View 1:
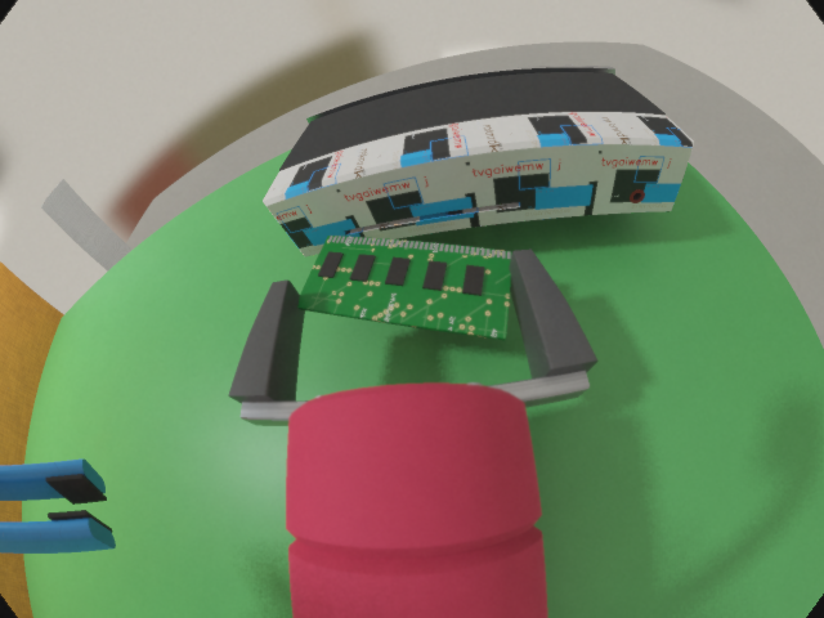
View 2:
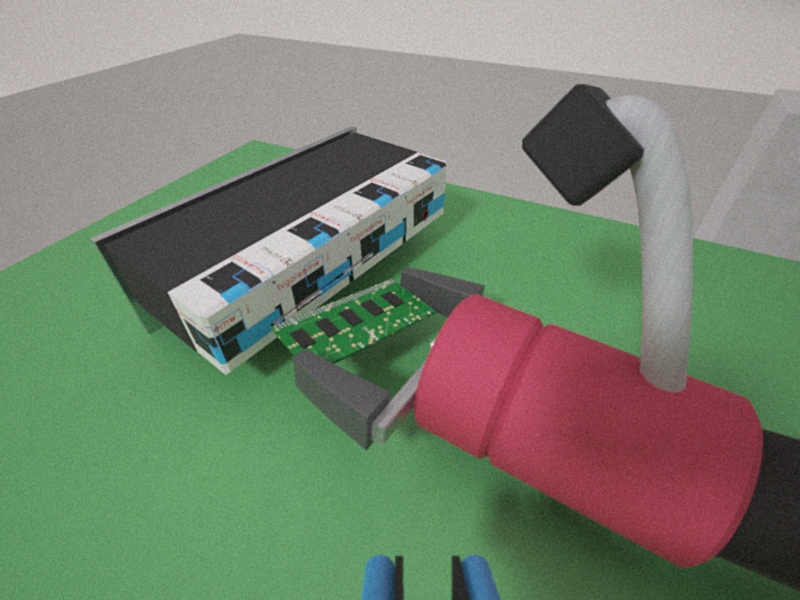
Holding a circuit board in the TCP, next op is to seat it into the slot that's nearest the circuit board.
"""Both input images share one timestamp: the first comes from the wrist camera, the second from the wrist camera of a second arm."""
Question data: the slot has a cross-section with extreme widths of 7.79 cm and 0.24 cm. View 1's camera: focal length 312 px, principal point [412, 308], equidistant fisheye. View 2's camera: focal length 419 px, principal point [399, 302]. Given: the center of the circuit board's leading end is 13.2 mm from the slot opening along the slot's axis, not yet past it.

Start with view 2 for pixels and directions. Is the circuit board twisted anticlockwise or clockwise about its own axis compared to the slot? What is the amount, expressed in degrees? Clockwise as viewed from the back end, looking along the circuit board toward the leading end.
9 degrees clockwise
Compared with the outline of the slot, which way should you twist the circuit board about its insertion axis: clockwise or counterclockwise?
Twist it counterclockwise.
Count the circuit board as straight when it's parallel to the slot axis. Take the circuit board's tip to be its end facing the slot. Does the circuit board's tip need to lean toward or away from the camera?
It needs to lean toward the camera.
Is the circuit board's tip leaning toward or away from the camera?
It's leaning away from the camera.
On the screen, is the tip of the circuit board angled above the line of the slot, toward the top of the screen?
Yes
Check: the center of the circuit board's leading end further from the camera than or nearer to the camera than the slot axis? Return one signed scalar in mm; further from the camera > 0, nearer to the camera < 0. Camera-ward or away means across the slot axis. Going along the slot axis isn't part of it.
-3
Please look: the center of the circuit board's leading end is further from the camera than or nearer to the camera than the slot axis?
nearer
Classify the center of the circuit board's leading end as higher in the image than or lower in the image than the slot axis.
lower
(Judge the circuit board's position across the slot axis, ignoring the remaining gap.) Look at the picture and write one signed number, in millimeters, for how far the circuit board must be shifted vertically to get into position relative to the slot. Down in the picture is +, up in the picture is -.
-5 mm
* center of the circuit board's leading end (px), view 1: [414, 242]
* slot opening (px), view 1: [427, 217]
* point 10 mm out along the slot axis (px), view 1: [427, 233]
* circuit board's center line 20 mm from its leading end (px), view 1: [402, 282]
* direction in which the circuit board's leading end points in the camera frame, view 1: [0.22, -0.86, 0.47]
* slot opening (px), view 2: [326, 285]
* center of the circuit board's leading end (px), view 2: [337, 301]
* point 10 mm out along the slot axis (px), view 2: [339, 293]
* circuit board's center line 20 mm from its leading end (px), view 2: [359, 321]
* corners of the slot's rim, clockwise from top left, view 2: [272, 322], [371, 252], [371, 255], [273, 326]
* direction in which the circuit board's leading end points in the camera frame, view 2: [-0.66, -0.51, 0.55]
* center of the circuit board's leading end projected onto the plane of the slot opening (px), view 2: [319, 291]
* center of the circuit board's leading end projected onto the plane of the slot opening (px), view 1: [415, 220]
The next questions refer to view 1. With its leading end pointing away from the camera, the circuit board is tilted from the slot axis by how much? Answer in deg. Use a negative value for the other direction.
-3
